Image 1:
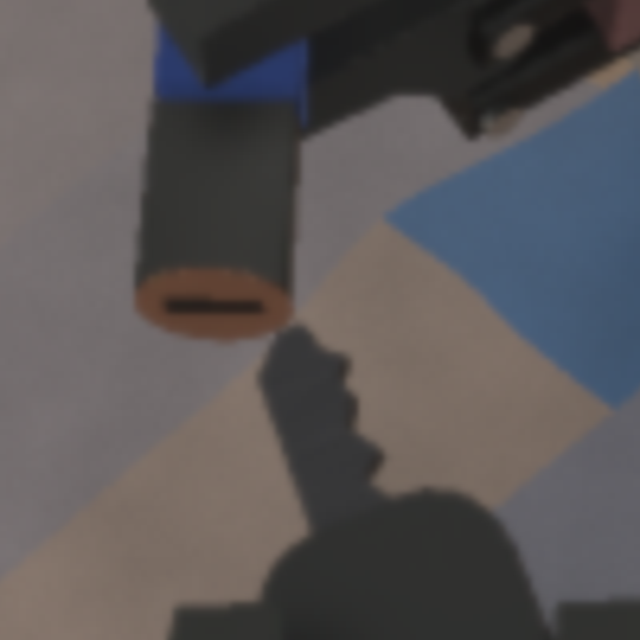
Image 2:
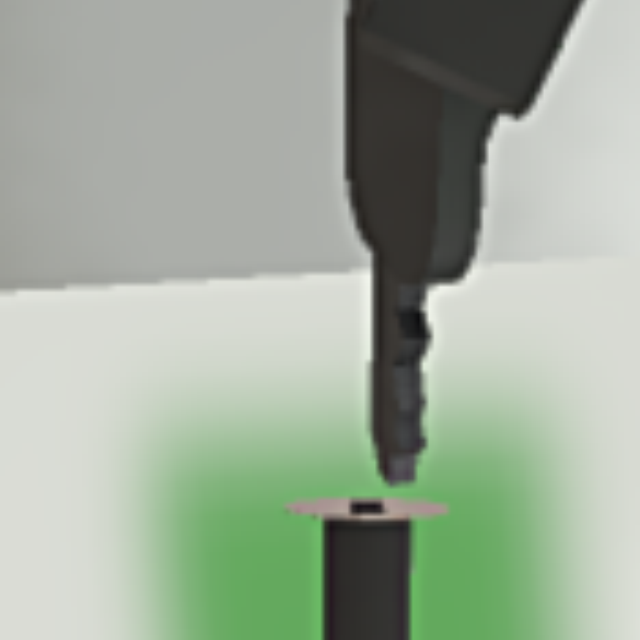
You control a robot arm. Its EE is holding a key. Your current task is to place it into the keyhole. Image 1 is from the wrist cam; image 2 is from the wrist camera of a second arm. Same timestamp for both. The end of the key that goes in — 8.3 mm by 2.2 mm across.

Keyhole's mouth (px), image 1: (213, 306)
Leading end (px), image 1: (292, 331)
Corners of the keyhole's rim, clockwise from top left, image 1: (161, 297), (263, 299), (265, 314), (165, 312)
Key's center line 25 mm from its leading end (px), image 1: (388, 594)
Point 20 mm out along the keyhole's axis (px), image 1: (198, 519)
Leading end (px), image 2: (396, 478)
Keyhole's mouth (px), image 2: (367, 508)
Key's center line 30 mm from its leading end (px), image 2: (409, 101)
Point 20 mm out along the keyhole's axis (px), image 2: (371, 272)
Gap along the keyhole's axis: 3.4 mm
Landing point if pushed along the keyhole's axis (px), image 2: (395, 519)
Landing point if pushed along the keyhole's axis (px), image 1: (294, 296)
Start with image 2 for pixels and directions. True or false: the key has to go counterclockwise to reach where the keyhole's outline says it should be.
False.
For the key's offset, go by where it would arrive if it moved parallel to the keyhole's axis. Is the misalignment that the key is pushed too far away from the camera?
No
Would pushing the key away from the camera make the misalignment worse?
No
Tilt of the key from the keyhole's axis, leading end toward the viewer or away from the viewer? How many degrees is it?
Away, 21°
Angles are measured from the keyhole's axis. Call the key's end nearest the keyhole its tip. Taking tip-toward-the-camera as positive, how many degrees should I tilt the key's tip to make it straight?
21 degrees
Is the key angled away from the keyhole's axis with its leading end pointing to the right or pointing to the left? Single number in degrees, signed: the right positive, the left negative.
-1
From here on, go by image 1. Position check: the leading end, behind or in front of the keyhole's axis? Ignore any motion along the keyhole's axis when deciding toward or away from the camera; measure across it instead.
In front
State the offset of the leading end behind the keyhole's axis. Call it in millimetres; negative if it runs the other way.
-3.0
